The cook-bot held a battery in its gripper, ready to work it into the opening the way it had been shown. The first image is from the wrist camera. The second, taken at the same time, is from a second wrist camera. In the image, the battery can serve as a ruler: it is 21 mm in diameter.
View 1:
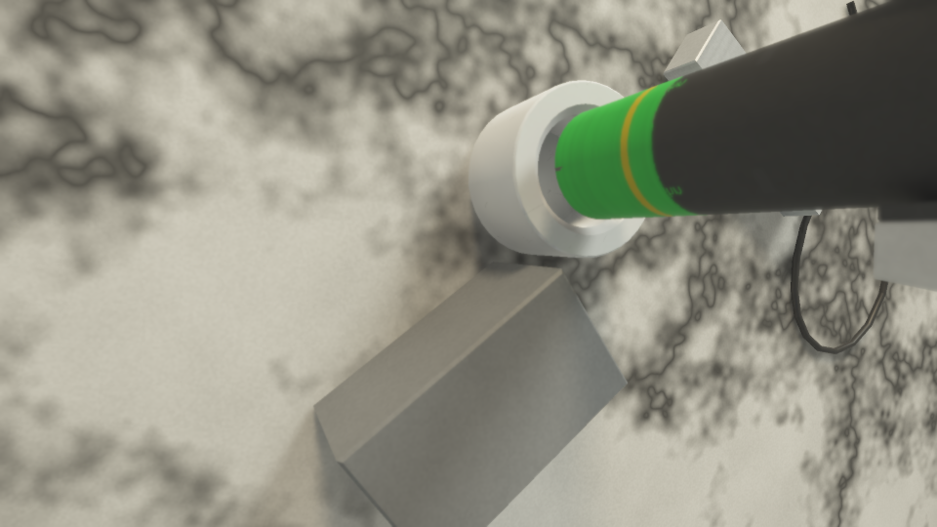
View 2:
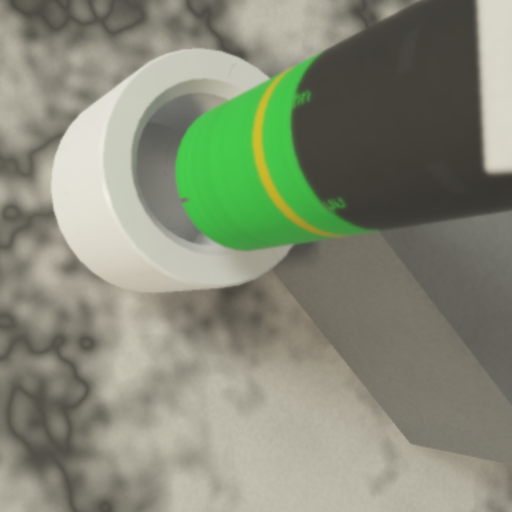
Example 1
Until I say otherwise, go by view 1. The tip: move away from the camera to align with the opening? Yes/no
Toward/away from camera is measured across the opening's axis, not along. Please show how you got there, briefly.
View 1: tip at [599, 165], opening at [590, 170]
View 2: tip at [240, 177], opening at [212, 166]
Let g be the gap along the axis, d the offset away from view 1's camera, and s the offset downward in view 1
s ≈ -0.6 mm
In view 1 it looks 1.7 mm out along the axis: 0.62 g + 0.78 d = 1.7
In view 2 it looks 2.9 mm across the axis (down is positive): -1.0 d + 0.04 s = 2.9
Solving: g = 6.4 mm, d = -2.9 mm
So: yes

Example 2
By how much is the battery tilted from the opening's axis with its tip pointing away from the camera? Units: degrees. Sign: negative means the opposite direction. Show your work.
If it were straight, the battery would be seen about 40° from end-on
It's seen about 40° from end-on
Its back end leans 40 - 40 = 0°
So: 0

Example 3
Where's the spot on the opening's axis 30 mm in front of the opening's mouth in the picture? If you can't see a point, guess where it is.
[715, 146]

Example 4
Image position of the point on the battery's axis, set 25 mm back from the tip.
[709, 143]

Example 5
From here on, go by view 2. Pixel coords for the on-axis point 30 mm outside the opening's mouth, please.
[364, 108]

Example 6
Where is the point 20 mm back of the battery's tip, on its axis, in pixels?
[344, 143]

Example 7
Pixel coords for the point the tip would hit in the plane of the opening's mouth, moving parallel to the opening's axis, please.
[215, 185]

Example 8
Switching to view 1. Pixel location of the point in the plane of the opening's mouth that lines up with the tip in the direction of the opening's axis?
[578, 169]

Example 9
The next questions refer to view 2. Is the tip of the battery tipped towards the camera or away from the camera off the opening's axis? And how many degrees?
0°
